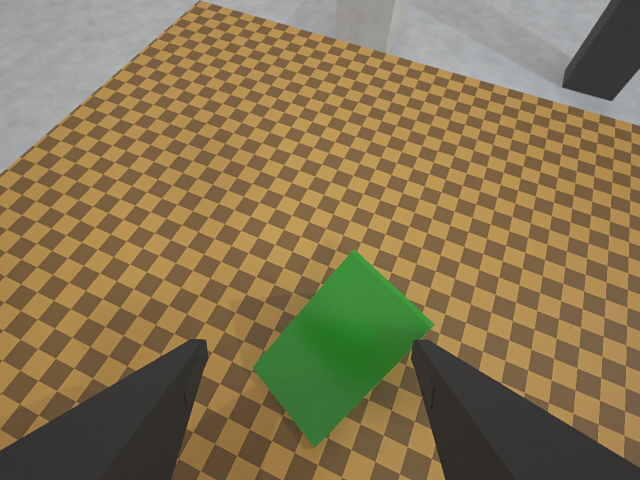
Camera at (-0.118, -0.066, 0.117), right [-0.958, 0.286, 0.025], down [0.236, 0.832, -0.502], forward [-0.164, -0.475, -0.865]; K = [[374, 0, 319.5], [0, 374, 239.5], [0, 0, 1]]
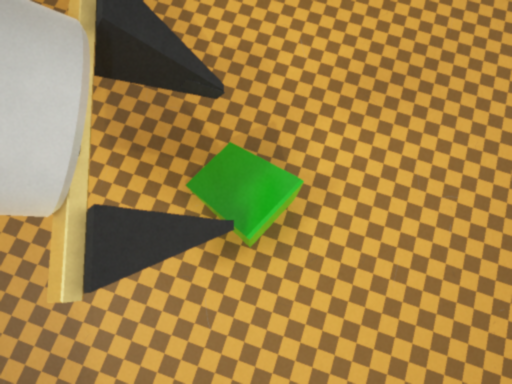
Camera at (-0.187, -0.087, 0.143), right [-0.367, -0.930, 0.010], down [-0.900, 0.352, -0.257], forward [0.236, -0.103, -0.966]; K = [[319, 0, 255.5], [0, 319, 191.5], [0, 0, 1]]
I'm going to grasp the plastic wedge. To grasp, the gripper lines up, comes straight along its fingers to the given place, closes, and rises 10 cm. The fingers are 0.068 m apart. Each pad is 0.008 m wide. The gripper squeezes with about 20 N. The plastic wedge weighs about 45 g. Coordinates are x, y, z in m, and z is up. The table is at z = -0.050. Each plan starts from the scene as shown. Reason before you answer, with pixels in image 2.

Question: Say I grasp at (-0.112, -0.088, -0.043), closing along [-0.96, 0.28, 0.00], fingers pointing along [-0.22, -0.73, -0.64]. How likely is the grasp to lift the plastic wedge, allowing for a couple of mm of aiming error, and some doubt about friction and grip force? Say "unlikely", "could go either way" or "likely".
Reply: Open fingertips: (208, 110) and (214, 213)
Their height above the table: 0.007 m
Way in: a finger hits the plastic wedge at (215, 212).
Answer: unlikely

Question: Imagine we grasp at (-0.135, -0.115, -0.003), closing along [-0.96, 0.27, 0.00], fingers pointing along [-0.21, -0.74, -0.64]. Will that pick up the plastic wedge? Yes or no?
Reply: Open fingertips: (259, 90) and (274, 220)
Their height above the table: 0.047 m
Way in: clear.
Between the pads: nothing. They close 0.005 m to the side of it.
Answer: No
